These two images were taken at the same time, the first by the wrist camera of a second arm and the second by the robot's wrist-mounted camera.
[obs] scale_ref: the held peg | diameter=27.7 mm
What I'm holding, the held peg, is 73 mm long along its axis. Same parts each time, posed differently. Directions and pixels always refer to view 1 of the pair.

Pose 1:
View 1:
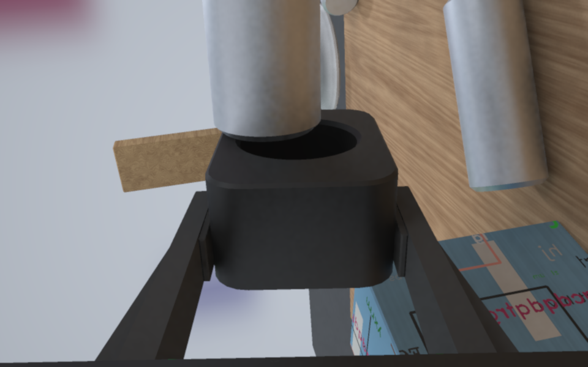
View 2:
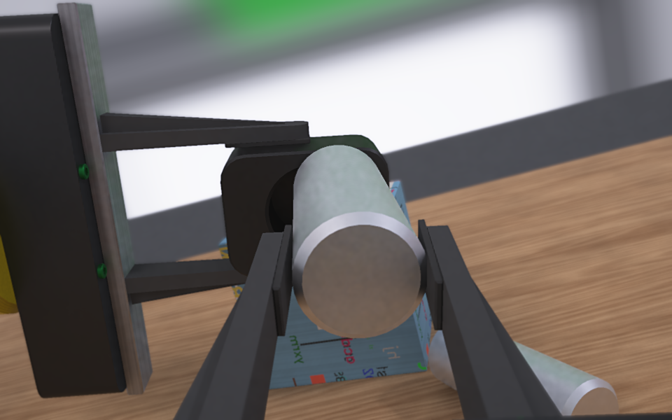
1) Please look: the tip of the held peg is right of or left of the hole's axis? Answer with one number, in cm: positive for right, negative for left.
-0.76
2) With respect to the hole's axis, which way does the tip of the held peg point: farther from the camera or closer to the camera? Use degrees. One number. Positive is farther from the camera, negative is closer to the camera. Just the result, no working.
0
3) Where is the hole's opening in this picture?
(298,136)
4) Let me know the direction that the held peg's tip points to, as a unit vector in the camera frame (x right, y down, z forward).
[0.03, 0.91, 0.41]
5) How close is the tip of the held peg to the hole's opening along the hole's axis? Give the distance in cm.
0.03 cm

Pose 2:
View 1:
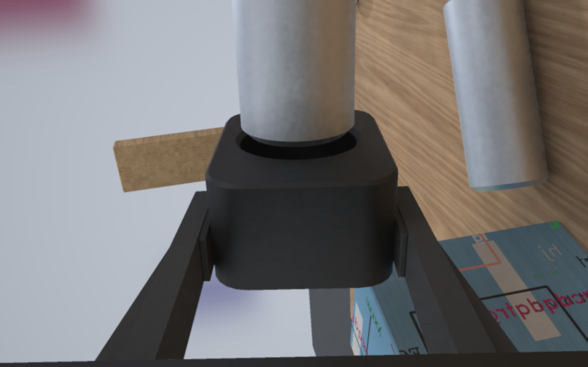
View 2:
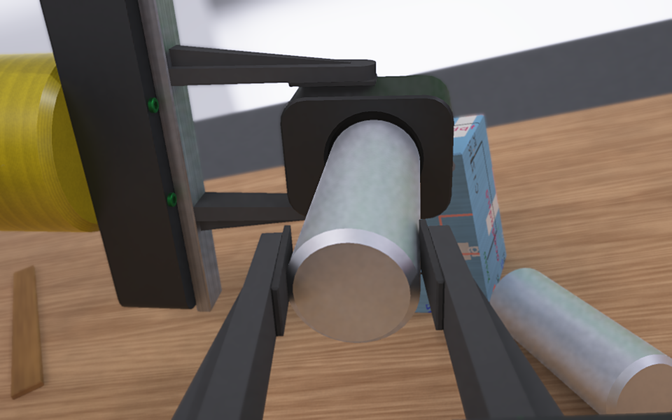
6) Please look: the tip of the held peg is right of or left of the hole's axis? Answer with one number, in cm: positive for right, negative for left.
-0.01
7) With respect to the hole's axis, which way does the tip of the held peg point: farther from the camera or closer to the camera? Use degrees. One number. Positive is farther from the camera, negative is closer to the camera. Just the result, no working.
0
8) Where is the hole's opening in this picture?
(298,136)
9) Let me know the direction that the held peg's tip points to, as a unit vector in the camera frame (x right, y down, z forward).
[0.03, 0.91, 0.41]
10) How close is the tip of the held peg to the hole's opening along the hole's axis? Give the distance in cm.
0.15 cm

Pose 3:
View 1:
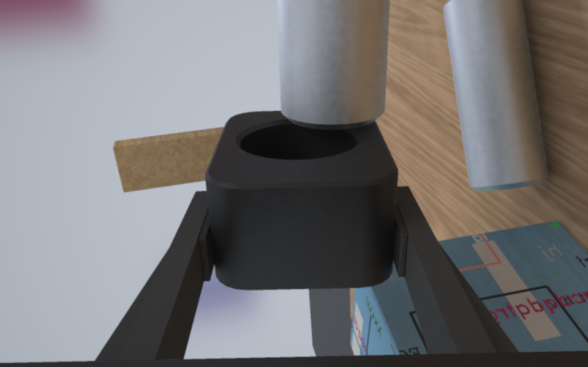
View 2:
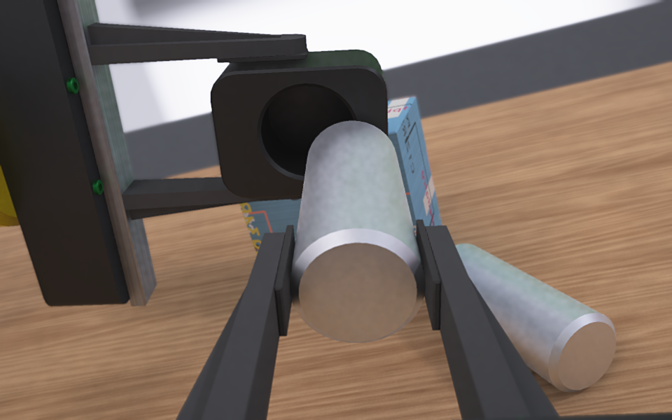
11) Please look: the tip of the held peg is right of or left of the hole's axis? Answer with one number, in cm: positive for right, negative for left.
+0.88
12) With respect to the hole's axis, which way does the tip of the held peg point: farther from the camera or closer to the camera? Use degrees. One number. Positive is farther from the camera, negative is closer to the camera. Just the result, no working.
0
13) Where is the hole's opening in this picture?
(298,136)
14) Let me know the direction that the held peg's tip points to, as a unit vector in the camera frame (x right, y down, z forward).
[0.03, 0.91, 0.41]
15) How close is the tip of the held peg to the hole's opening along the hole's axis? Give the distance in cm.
0.12 cm

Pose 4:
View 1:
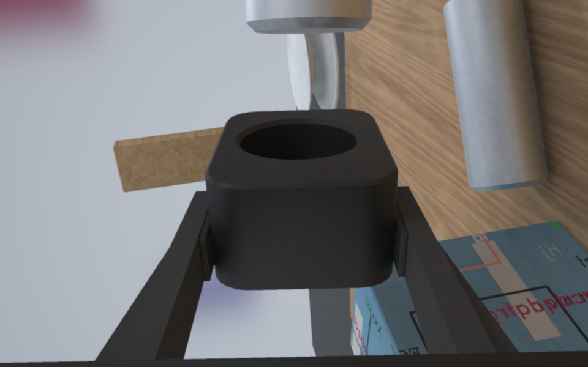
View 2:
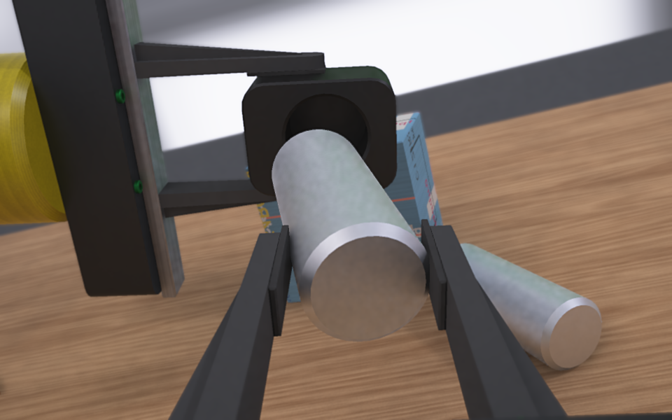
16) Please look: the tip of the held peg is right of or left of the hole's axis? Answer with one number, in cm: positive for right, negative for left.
+0.29
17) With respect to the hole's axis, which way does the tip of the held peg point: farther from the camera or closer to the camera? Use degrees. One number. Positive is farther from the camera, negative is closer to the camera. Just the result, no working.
-11
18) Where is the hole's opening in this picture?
(298,136)
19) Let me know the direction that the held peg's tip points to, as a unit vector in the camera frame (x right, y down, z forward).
[0.02, 0.97, 0.23]
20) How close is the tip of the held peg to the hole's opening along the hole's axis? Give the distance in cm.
2.56 cm

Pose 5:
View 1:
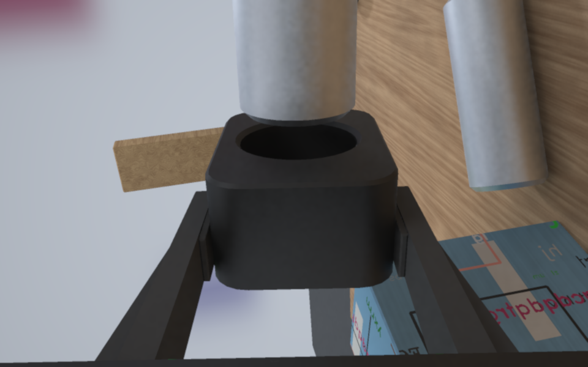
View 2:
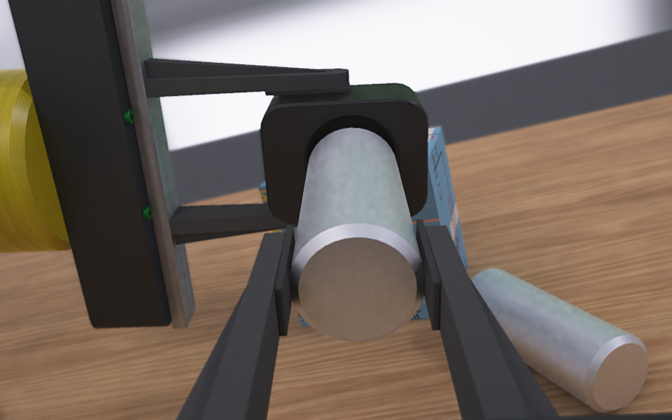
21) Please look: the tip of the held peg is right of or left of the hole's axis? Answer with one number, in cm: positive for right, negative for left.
0.00
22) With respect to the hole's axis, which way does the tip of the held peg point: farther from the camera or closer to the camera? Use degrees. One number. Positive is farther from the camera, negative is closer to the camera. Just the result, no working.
0
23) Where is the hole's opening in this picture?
(298,136)
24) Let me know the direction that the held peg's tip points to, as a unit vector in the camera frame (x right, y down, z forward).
[0.03, 0.91, 0.41]
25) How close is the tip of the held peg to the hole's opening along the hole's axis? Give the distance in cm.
0.65 cm

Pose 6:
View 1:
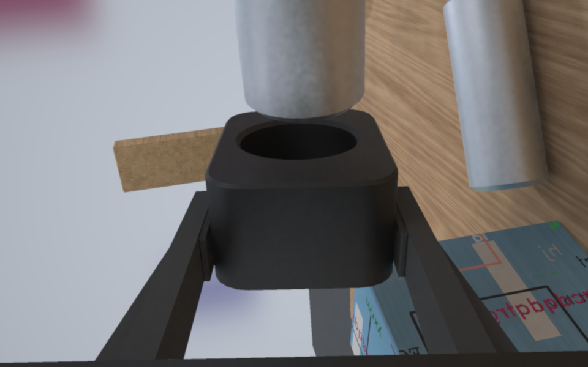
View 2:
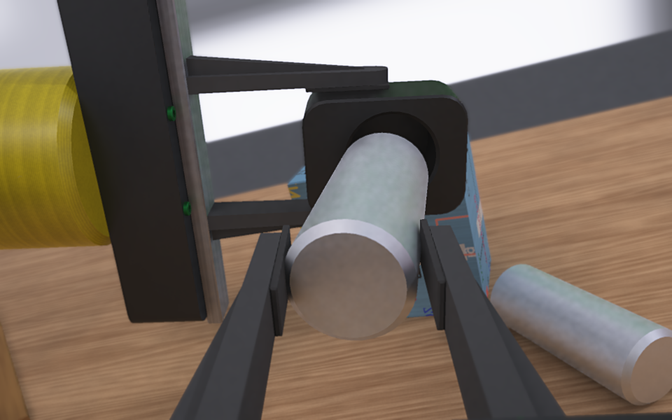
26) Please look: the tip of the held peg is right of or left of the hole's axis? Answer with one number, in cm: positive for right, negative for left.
+0.17
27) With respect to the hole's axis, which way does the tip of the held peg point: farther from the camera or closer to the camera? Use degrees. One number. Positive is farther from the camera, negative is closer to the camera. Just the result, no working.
+9
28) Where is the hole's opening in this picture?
(298,136)
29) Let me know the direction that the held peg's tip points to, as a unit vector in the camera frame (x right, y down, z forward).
[0.06, 0.83, 0.55]
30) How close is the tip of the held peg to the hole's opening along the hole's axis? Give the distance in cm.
1.03 cm
